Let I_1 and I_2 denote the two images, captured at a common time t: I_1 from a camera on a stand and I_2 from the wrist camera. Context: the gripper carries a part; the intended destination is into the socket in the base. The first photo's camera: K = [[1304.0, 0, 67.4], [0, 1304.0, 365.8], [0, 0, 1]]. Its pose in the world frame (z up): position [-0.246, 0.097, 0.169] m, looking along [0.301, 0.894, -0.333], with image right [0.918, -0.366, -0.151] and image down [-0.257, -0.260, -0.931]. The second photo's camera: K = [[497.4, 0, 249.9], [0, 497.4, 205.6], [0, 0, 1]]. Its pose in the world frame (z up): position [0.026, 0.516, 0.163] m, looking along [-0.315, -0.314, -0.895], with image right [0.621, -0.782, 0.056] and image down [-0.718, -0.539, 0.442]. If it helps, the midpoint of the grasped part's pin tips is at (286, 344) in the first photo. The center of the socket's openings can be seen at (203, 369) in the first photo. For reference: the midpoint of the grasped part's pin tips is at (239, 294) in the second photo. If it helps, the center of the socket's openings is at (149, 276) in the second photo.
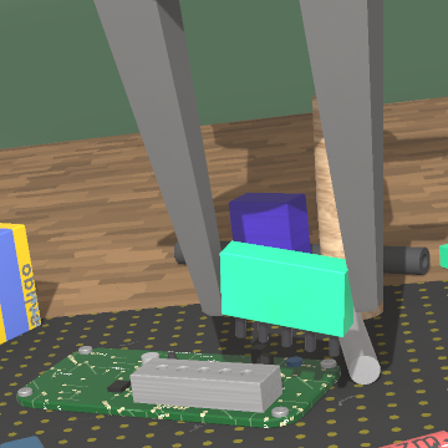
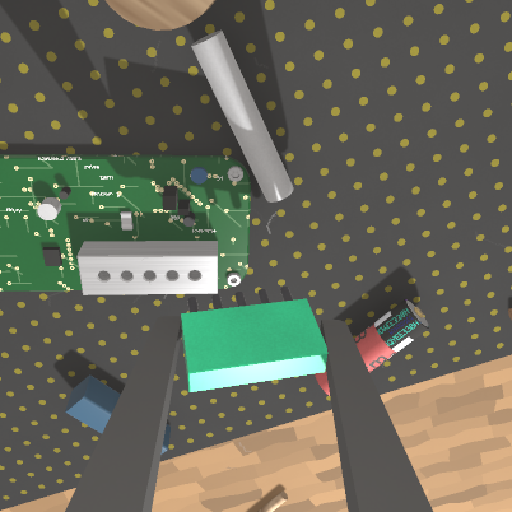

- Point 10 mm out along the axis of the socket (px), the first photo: (200, 342)
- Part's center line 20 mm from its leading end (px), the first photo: (286, 290)
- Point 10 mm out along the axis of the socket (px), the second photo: (145, 292)
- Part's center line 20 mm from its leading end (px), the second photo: (251, 340)
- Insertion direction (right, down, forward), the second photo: [-0.06, -0.44, 0.90]
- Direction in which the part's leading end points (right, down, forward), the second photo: [-0.21, -0.56, 0.80]
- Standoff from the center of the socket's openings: 10.8 mm
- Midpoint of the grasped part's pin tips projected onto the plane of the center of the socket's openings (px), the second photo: (238, 276)
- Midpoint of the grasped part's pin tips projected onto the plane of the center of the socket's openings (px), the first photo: (289, 375)

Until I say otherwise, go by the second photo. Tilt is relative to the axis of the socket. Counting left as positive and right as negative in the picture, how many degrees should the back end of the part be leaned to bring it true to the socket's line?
10°

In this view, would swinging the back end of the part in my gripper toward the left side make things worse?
No

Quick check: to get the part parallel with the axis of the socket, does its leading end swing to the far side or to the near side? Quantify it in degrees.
8 deg to the far side

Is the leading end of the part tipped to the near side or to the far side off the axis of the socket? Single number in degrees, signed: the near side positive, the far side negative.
8

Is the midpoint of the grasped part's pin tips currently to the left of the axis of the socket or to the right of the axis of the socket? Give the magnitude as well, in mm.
31.5 mm right

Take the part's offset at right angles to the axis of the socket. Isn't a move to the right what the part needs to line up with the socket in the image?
No

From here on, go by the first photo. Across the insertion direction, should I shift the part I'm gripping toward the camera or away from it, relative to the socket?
I should shift it away from the camera.
